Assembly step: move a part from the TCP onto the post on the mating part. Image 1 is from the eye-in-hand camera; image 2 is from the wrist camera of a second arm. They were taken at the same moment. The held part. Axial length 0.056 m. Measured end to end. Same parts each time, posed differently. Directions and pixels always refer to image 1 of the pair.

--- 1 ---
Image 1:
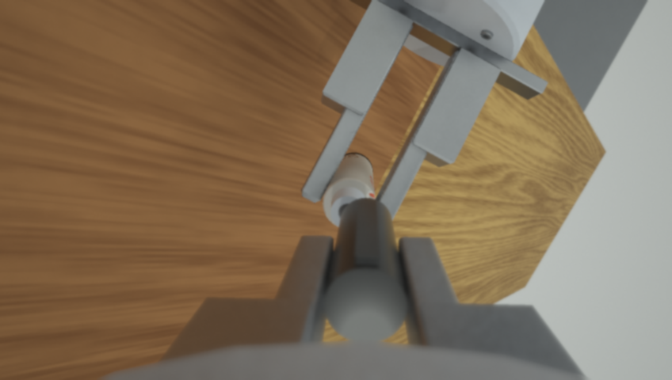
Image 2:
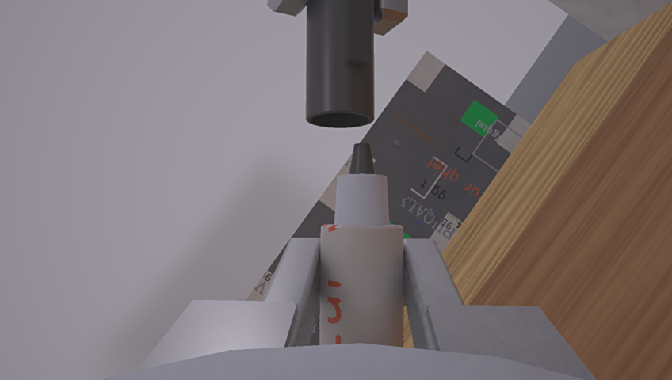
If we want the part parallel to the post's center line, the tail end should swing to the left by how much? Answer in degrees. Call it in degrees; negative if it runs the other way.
0
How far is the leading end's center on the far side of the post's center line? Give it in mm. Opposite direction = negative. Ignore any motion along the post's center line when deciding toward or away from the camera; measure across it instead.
-1.0
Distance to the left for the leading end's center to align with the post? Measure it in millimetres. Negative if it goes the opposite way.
6.6

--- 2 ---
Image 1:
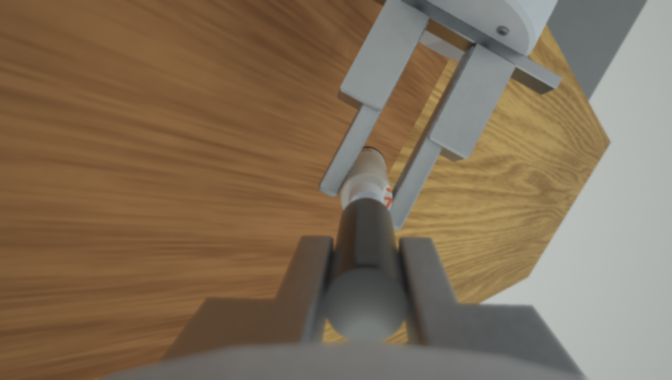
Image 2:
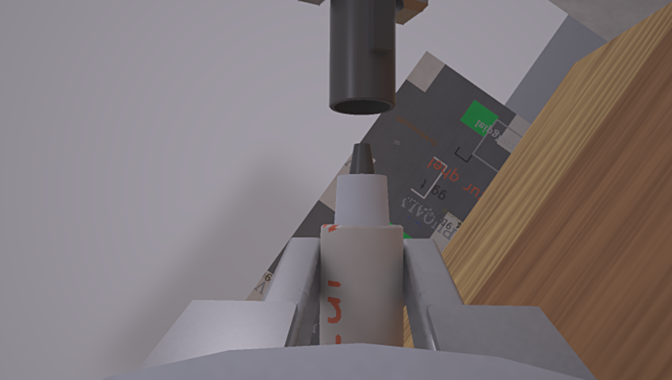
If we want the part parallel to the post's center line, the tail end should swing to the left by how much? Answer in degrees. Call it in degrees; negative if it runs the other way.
0
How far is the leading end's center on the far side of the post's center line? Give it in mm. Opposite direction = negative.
0.0
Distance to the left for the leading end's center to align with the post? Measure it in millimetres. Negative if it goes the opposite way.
0.0

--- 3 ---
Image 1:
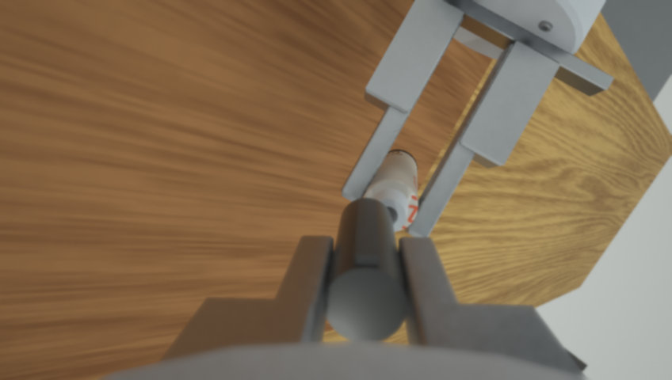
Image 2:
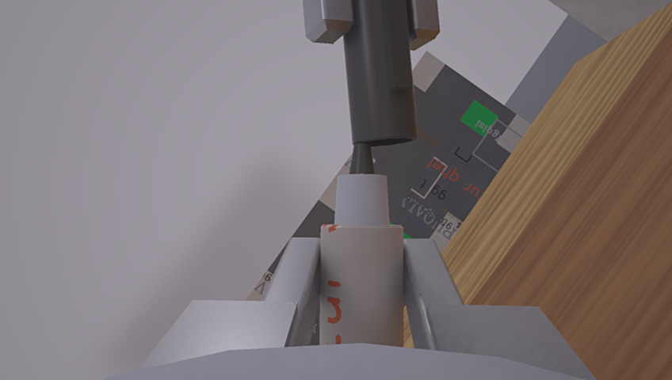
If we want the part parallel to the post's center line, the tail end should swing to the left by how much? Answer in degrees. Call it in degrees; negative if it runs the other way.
6
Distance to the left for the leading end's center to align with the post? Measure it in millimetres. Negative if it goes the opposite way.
-6.6

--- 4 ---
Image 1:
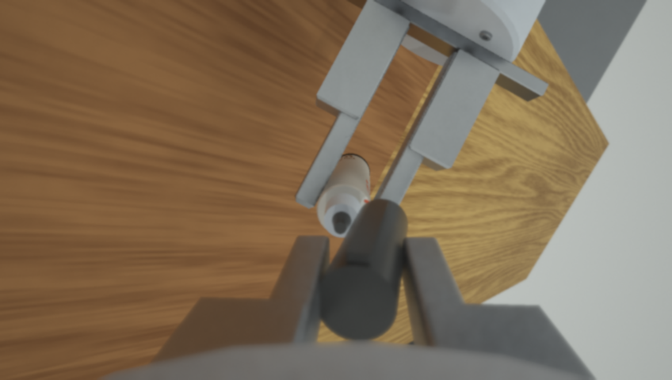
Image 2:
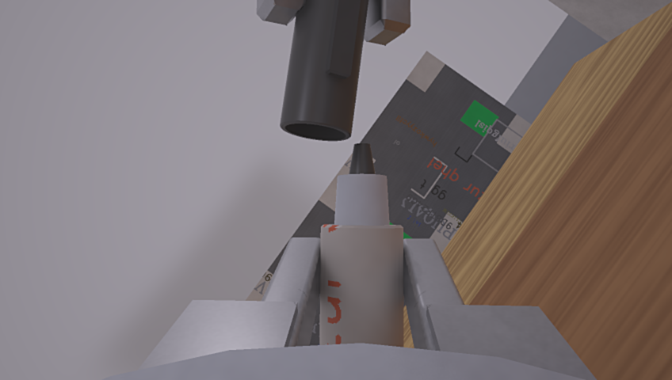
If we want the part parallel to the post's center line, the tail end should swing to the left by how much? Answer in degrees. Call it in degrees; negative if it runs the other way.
-7
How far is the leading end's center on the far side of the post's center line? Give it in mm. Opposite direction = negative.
-2.8
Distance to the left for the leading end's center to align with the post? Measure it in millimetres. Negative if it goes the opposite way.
13.9
